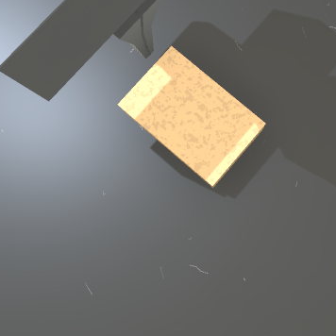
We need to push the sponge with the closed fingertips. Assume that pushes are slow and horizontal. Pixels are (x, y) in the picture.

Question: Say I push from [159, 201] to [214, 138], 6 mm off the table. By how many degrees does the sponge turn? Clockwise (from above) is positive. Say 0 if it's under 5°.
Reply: -26
